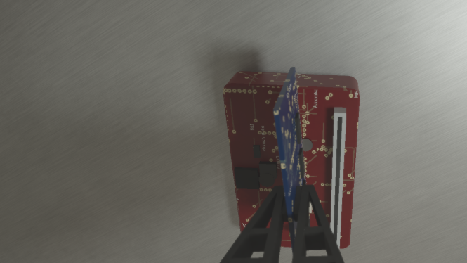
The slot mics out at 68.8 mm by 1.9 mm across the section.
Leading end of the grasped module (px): x=301, y=152
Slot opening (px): x=337, y=188
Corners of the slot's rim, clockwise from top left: x=337, y=119, x=342, y=119, x=336, y=244, x=332, y=244
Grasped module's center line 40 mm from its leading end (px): x=291, y=206
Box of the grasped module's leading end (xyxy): [291, 70, 309, 217]
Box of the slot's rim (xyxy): [332, 119, 342, 244]
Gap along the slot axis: 0.0077 m
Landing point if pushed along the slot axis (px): x=303, y=144
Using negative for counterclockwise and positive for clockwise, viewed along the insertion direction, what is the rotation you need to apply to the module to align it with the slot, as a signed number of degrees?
+4°
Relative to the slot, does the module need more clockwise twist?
Yes.
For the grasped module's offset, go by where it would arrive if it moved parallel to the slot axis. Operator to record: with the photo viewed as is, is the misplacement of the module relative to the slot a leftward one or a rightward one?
Leftward
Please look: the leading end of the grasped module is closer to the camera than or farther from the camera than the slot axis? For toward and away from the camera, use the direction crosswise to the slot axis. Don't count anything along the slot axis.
Closer
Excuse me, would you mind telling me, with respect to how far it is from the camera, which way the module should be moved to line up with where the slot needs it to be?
Farther from the camera
